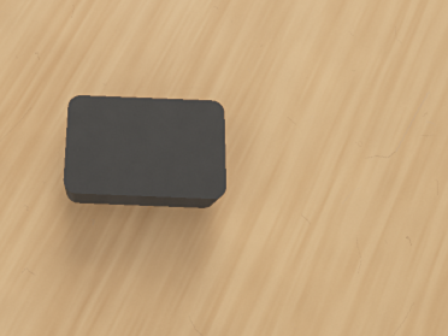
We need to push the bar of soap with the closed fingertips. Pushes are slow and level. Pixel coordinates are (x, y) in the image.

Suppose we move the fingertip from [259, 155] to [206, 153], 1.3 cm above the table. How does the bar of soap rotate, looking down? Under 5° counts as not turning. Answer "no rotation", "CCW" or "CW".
no rotation
